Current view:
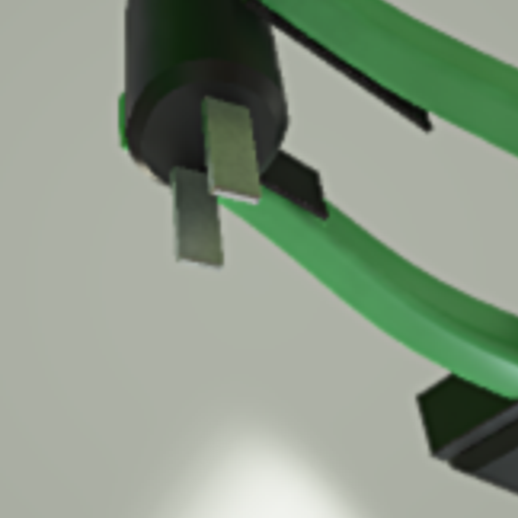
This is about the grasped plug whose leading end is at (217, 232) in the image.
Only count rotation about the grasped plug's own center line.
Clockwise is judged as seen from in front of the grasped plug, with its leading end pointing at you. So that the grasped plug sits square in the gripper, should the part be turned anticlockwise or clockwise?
clockwise
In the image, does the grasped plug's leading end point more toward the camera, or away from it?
toward
